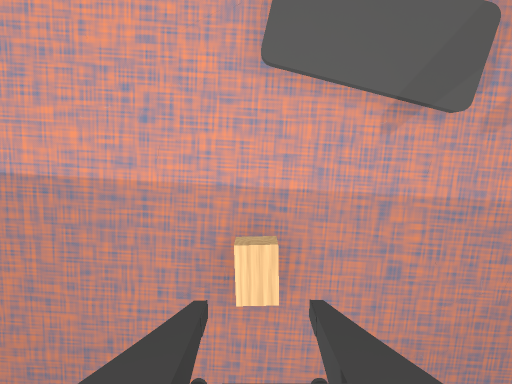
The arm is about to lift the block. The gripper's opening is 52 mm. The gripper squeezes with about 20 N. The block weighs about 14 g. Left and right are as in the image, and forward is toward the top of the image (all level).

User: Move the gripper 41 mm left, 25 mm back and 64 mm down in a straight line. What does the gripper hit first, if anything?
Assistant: The block
